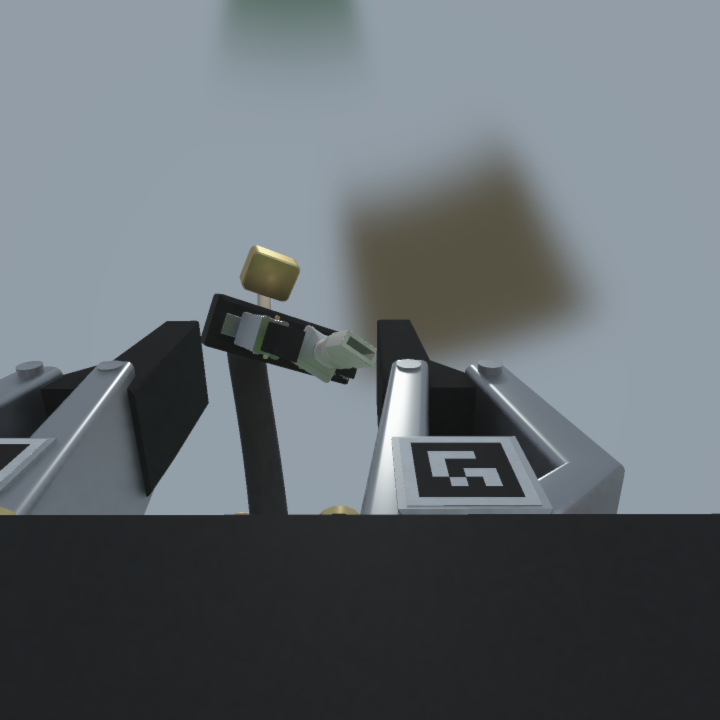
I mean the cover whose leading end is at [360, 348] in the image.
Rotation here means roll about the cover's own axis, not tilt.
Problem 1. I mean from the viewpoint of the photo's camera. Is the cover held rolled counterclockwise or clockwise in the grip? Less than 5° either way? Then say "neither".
clockwise
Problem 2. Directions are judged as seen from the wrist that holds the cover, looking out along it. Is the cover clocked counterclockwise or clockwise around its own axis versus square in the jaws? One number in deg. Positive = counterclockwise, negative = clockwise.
+16
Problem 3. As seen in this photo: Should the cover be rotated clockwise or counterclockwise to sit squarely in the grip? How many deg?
16° counterclockwise
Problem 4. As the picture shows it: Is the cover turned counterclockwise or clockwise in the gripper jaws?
clockwise
